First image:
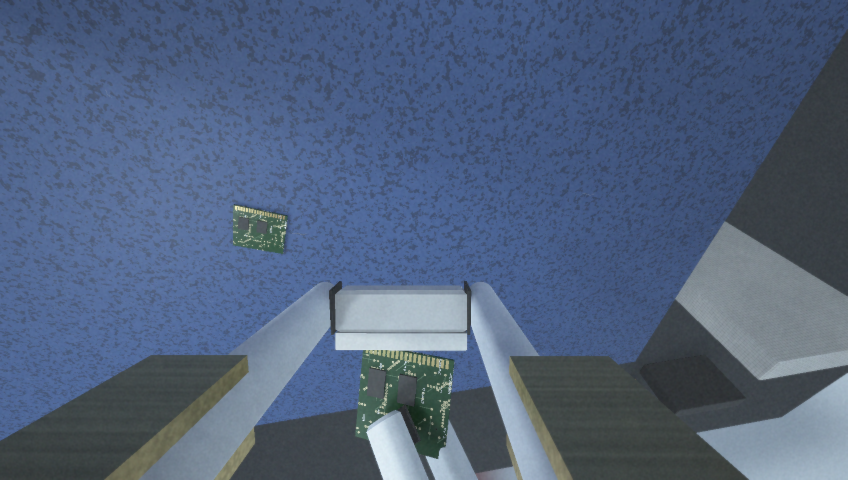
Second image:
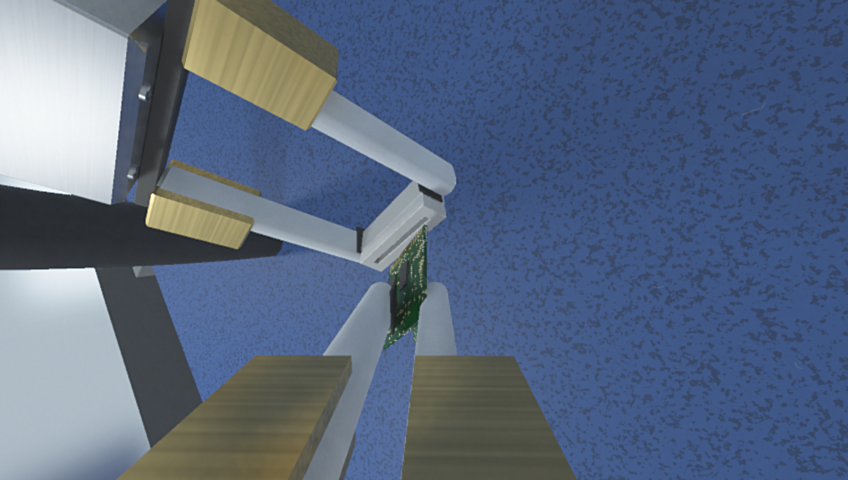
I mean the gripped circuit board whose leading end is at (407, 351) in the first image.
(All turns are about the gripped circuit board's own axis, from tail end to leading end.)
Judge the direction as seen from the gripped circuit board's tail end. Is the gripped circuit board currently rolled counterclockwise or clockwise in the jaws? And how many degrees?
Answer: 28.2° clockwise
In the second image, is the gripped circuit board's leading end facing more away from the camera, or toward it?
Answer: Away
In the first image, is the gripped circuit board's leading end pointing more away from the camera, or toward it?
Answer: Toward
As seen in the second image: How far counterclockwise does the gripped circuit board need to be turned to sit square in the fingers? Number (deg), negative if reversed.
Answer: 28.2
